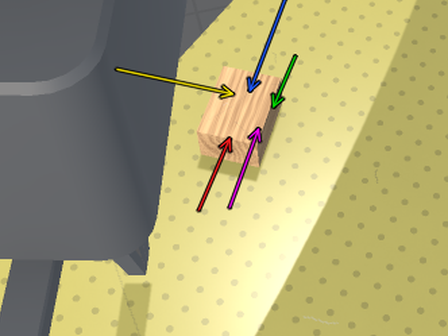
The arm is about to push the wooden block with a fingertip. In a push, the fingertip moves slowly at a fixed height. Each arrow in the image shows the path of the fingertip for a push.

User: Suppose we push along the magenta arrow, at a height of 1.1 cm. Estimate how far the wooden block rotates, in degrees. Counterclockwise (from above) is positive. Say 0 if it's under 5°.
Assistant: 26
